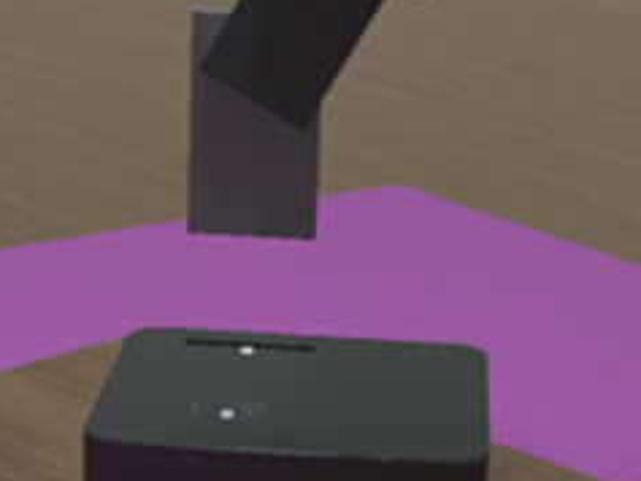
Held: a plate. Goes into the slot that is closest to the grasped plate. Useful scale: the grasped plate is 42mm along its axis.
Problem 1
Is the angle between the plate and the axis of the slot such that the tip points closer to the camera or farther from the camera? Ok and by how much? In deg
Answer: 0.0 degrees
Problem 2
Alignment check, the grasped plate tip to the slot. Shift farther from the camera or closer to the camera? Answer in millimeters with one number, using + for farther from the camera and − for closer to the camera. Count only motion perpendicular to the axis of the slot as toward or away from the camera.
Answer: 0.1
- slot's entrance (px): (249, 345)
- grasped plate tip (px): (251, 235)
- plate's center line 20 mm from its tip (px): (255, 130)
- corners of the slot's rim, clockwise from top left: (185, 339), (314, 347), (313, 351), (184, 343)
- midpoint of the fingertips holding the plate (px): (254, 91)
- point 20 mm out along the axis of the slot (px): (252, 244)
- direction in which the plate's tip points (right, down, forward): [-0.03, 0.94, 0.34]
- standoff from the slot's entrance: 21.7 mm
